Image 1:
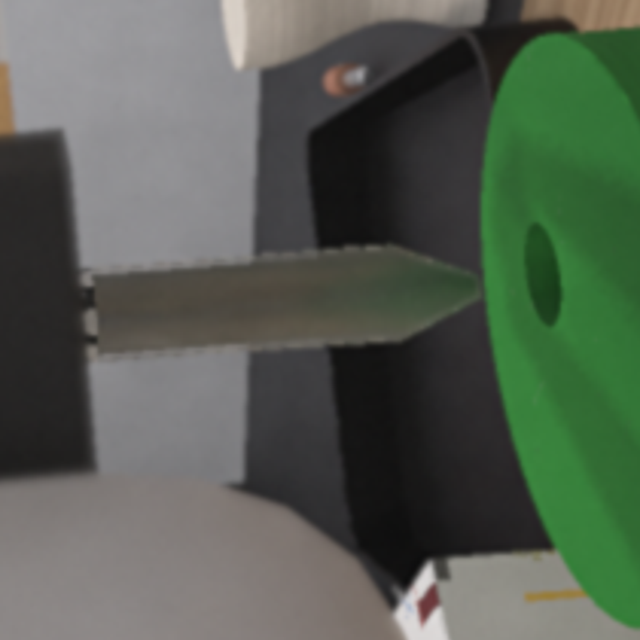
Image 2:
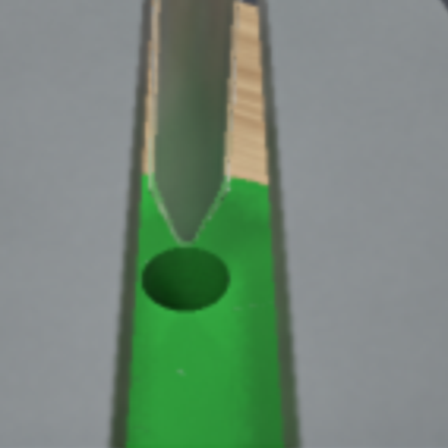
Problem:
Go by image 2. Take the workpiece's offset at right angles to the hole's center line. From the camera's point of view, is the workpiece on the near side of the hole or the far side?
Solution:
The near side.
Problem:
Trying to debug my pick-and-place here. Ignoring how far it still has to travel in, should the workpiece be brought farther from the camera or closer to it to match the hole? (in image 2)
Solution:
Farther
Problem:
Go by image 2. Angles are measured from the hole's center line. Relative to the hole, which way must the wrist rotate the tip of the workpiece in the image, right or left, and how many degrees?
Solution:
Right, 2 degrees
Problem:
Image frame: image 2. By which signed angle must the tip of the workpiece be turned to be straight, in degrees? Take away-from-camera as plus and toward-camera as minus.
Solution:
-3°
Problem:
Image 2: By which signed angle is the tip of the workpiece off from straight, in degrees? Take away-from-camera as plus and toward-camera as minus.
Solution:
+3°
